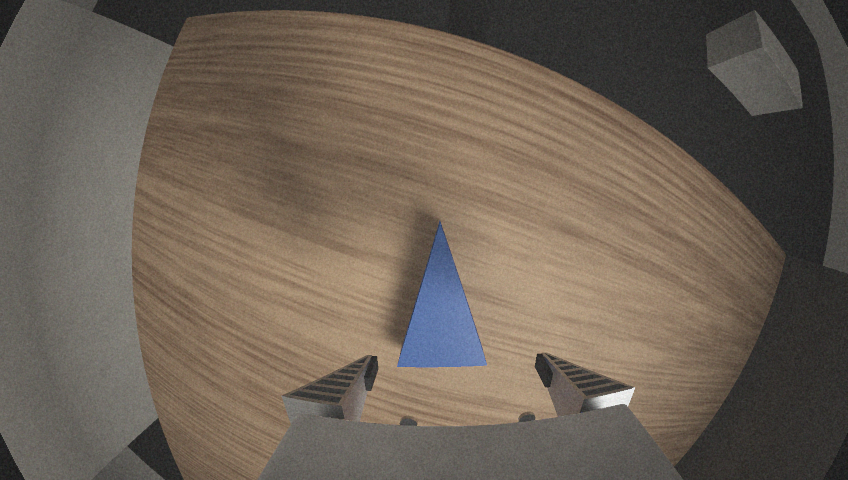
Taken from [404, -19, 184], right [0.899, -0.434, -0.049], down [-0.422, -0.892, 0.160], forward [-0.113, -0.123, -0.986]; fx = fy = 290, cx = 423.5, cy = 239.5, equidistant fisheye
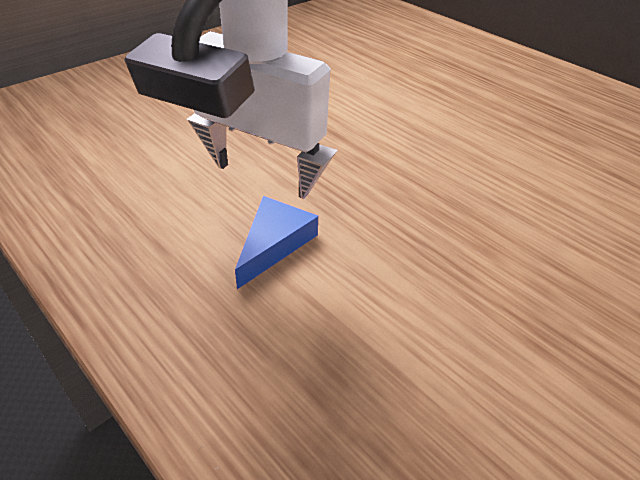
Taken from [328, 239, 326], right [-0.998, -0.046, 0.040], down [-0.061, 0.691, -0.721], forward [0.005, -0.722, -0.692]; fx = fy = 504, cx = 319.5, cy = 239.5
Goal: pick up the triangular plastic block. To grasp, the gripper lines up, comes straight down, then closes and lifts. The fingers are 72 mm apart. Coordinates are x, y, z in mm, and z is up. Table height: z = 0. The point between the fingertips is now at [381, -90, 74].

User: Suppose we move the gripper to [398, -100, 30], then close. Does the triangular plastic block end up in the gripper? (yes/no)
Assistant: no

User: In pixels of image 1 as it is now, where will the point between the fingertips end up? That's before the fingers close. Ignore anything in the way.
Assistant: [487, 325]

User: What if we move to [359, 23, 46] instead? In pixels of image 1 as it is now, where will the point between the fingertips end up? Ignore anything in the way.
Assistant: [321, 159]

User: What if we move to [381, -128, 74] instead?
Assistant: [487, 417]
